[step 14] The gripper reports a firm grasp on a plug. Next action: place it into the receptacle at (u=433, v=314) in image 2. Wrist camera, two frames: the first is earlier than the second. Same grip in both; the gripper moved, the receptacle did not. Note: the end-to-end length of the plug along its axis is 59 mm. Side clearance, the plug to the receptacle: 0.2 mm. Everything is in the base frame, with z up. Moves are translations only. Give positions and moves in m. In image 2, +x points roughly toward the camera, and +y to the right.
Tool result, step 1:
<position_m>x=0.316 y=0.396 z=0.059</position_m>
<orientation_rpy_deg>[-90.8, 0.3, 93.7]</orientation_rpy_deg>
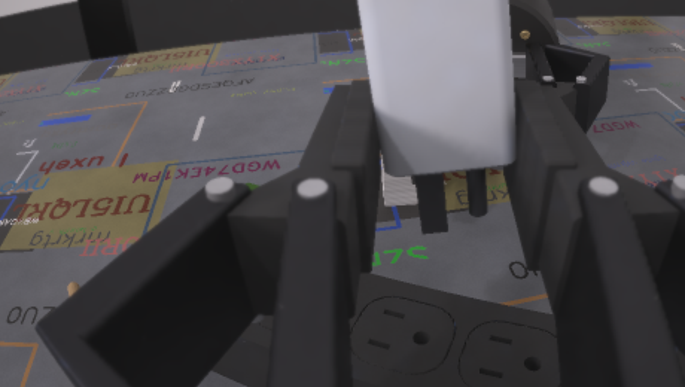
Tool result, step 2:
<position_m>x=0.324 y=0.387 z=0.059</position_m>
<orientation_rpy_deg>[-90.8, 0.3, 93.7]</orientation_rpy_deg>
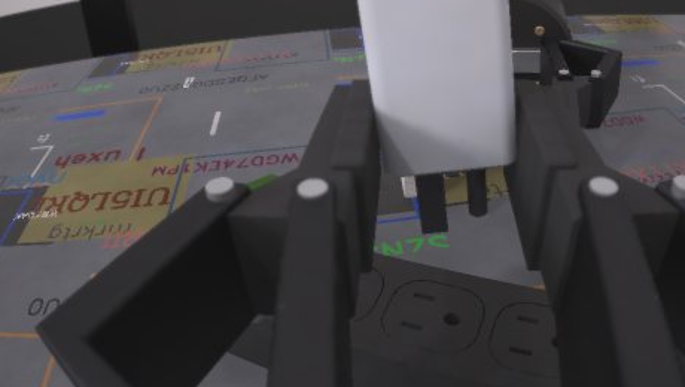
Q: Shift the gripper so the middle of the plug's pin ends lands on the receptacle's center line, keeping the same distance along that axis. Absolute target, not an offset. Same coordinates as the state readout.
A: x=0.319 y=0.382 z=0.059

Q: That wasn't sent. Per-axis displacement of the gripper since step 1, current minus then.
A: x=0.008 y=-0.009 z=0.000

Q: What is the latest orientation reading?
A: [-90.8, 0.3, 93.7]
